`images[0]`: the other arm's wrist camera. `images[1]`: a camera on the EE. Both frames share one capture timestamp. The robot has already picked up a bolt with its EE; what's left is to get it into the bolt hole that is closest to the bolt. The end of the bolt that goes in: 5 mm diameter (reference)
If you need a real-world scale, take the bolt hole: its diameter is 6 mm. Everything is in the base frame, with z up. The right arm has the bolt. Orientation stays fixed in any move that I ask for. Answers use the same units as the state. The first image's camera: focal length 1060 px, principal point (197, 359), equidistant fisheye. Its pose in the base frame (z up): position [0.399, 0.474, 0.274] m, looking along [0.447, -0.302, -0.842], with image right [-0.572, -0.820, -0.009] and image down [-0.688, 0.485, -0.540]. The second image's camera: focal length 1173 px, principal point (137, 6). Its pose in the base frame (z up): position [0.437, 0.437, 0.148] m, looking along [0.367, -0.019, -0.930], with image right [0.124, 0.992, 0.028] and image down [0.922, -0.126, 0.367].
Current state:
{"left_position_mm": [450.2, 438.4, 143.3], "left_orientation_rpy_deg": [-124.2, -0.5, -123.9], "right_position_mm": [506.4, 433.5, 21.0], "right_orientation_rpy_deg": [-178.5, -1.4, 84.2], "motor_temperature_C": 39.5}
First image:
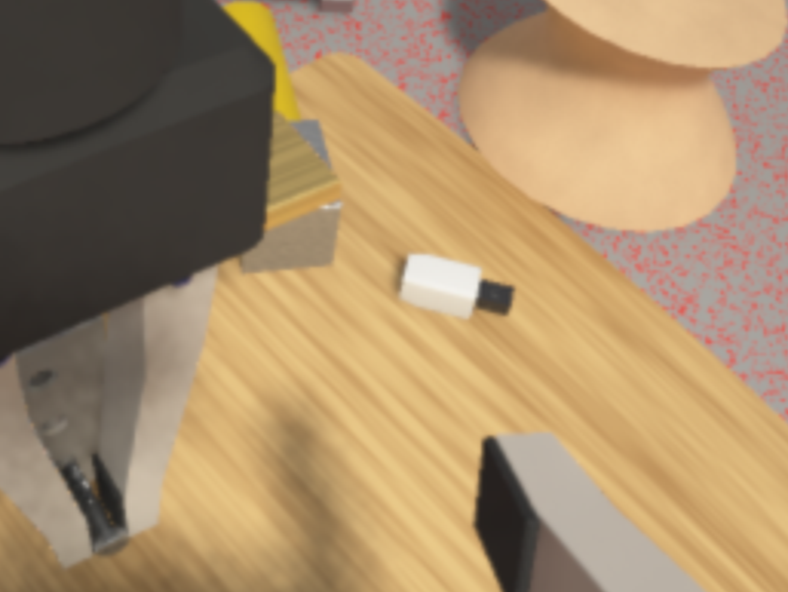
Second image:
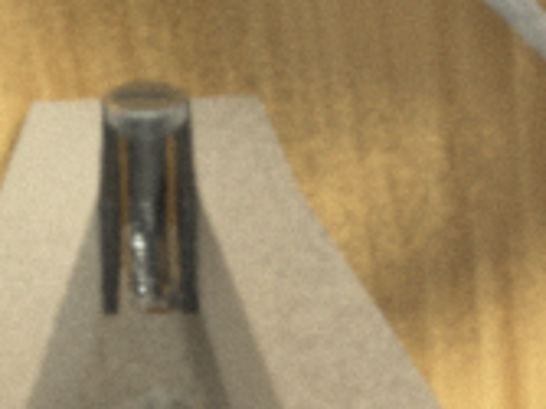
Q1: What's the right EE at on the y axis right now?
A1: 433.5 mm
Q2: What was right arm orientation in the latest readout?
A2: [-178.5, -1.4, 84.2]
